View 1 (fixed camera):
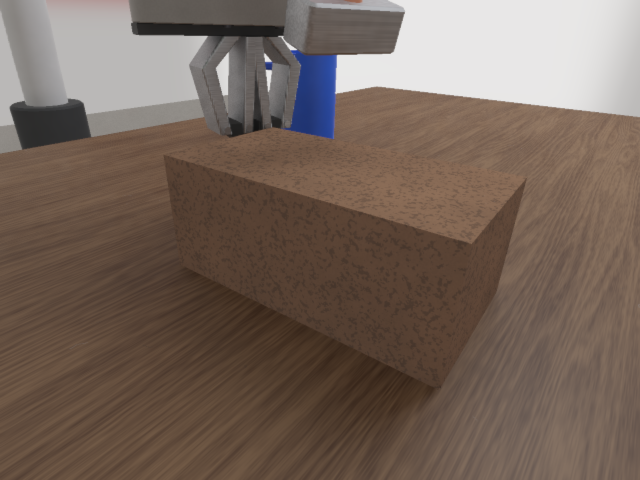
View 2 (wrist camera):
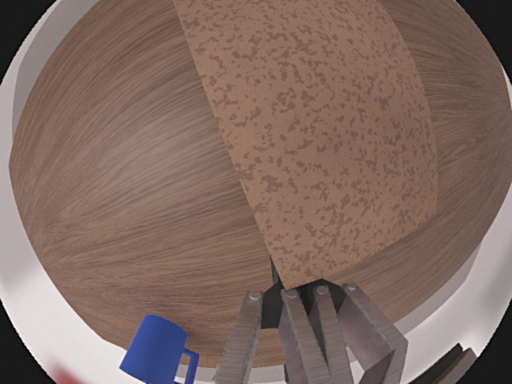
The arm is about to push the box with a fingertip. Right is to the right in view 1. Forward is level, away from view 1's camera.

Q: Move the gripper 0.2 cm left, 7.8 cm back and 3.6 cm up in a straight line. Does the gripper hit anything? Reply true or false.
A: true
